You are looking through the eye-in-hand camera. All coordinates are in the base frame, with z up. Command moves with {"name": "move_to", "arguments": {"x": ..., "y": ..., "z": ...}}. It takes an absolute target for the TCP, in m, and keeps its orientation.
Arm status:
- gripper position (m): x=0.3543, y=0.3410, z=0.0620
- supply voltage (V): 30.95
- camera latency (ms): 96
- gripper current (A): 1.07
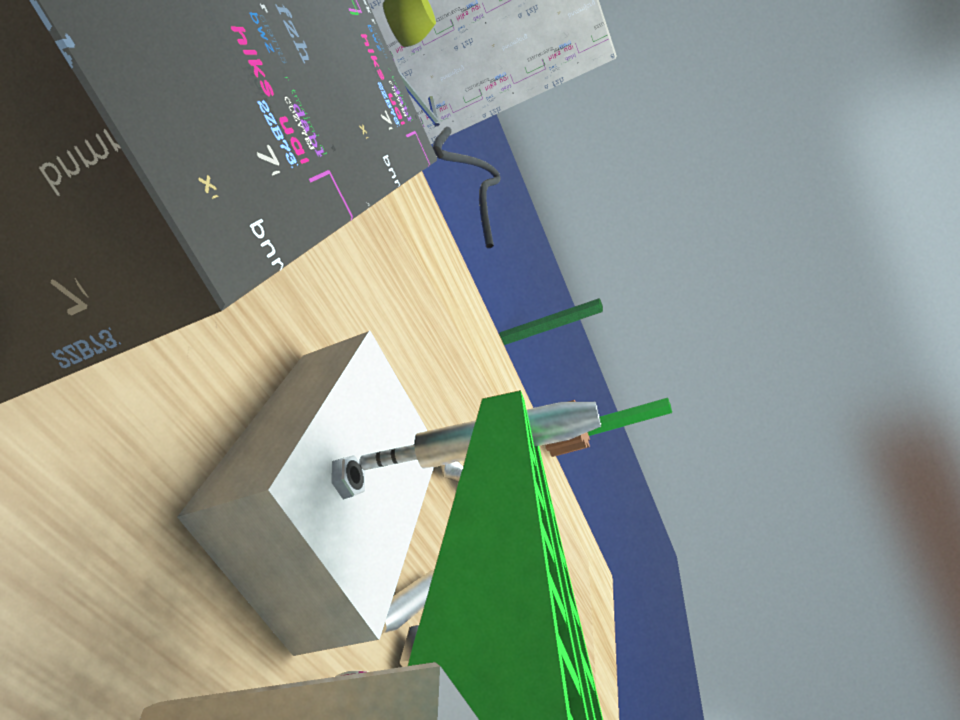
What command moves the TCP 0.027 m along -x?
{"name": "move_to", "arguments": {"x": 0.3273, "y": 0.3410, "z": 0.0620}}
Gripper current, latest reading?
1.07 A
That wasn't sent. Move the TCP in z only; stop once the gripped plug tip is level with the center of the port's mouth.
{"name": "move_to", "arguments": {"x": 0.3543, "y": 0.3410, "z": 0.0595}}
